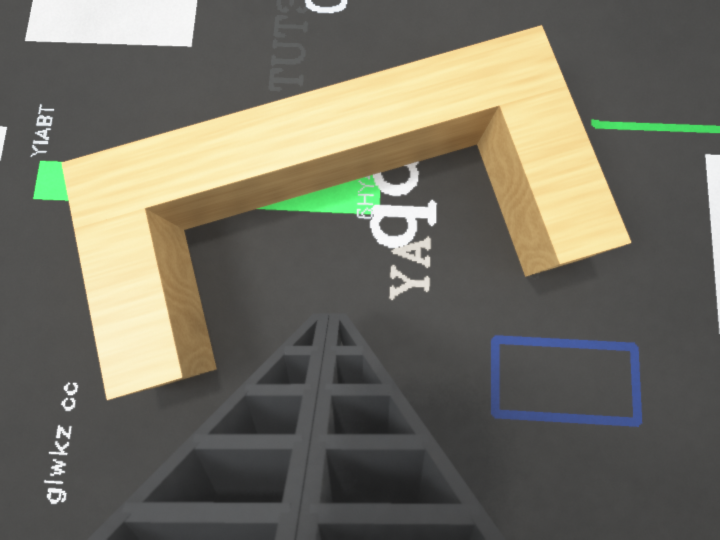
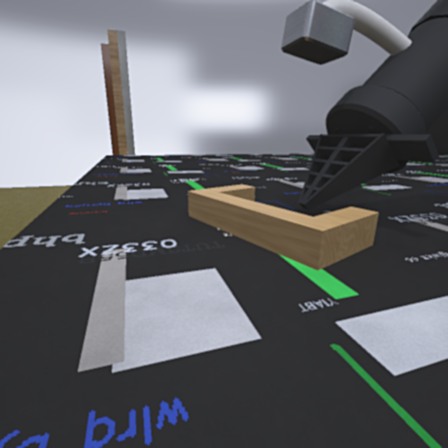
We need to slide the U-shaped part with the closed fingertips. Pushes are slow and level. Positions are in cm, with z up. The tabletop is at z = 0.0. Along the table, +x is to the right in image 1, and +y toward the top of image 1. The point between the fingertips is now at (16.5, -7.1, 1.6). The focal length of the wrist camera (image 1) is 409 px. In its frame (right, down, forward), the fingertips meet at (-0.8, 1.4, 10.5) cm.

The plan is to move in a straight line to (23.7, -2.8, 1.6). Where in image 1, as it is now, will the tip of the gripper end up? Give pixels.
(599, 161)

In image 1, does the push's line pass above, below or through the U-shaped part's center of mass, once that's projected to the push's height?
Below it

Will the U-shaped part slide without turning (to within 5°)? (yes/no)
no
